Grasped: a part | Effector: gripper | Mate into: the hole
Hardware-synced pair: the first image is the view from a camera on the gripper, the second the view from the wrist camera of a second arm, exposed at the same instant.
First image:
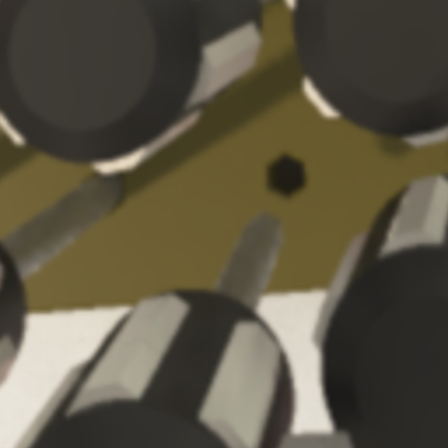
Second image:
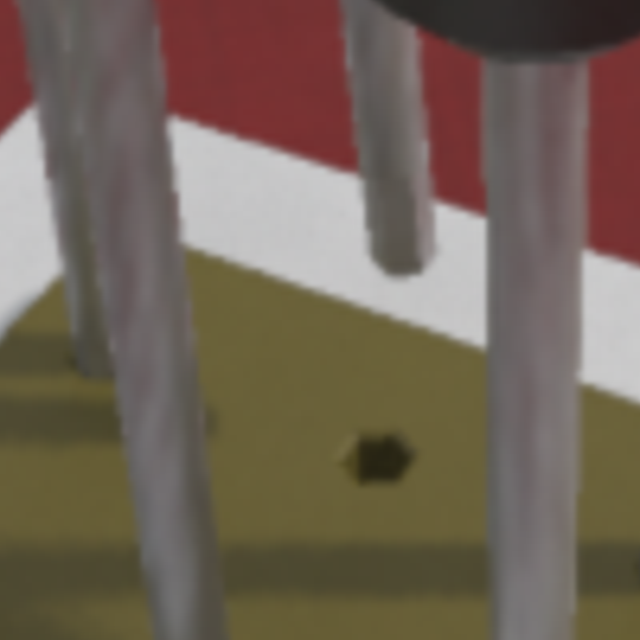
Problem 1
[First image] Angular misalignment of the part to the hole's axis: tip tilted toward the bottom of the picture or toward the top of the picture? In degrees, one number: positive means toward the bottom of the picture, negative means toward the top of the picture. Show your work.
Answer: Tip at (265, 231)
50 mm back along its center line: (226, 320)
If it were straight, that would be at (197, 323)
The difference has a component of 3.4 px toward the top of the picture
At about 10.51 px/mm, that's 3.4 / 10.51 = 0.3 mm
Its back end leans asin(0.3 / 50) = 0° that way
Final answer: 0

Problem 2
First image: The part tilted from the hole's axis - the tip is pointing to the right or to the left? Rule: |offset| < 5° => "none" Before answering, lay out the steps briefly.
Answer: Tip at (265, 231)
50 mm back along its center line: (226, 320)
If it were straight, that would be at (197, 323)
The difference has a component of 28.2 px to the right
At about 9.68 px/mm, that's 28.2 / 9.68 = 2.9 mm
Its back end leans asin(2.9 / 50) = 3° that way, so its tip points to the left
Final answer: none

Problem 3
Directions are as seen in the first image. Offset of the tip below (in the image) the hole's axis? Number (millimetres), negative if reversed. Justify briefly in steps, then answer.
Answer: Tip at (265, 231), hole at (287, 175)
Gap along the axis ≈ 18.1 mm
Pushed straight in, it lands at (283, 207)
Its miss has a component of 31.8 px toward the bottom of the picture
Scale that way ≈ 7.63 px/mm
Offset = 31.8 / 7.63 = 4.2 mm
Final answer: +4.2
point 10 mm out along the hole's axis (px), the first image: (277, 187)
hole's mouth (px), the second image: (376, 455)
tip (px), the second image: (404, 260)
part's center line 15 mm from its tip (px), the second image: (387, 104)
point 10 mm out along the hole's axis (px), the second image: (372, 366)
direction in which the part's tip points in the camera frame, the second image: [0.07, 0.82, 0.57]
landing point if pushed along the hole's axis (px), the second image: (410, 425)

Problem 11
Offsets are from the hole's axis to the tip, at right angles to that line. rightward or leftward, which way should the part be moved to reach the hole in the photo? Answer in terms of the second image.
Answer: leftward

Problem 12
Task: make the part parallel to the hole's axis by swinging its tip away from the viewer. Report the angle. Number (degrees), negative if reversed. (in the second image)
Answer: +2
